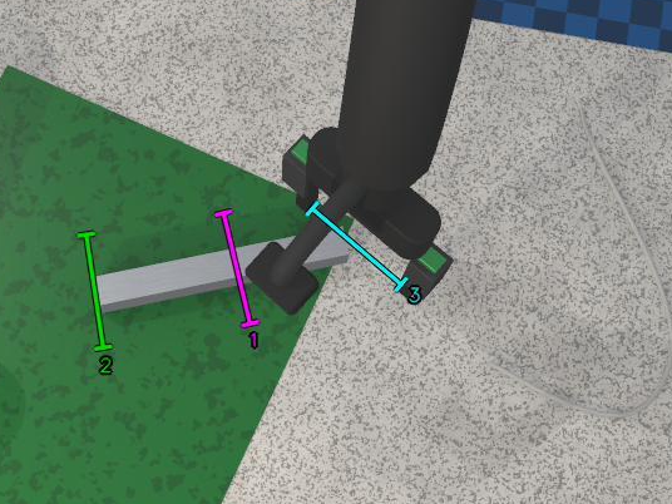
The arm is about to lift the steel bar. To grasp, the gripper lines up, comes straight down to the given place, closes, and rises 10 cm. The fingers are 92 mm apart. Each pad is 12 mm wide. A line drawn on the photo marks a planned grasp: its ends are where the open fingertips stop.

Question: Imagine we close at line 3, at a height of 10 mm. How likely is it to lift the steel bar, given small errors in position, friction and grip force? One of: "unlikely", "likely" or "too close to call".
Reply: unlikely
